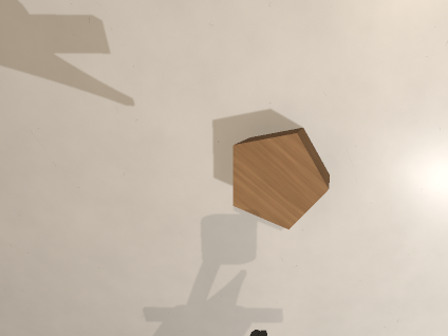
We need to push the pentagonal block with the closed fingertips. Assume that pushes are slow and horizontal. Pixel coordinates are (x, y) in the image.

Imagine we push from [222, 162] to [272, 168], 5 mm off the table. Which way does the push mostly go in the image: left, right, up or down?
right

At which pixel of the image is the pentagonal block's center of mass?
[281, 175]

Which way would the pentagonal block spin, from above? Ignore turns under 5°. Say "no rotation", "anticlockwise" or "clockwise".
no rotation
